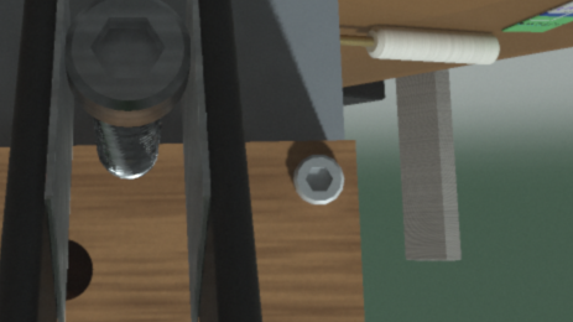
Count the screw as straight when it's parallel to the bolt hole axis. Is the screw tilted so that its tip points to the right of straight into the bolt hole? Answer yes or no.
no
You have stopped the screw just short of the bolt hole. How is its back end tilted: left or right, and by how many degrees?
Right, 4°
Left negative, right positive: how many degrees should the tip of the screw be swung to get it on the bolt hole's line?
4°
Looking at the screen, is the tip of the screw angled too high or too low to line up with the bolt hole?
Too low
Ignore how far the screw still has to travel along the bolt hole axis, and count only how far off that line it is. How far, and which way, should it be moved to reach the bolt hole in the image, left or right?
10.2 mm left
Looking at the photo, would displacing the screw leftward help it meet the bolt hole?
Yes
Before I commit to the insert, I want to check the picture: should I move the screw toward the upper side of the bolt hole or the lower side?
Move it toward the lower side in the picture.
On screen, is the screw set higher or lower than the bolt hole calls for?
higher
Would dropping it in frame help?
Yes
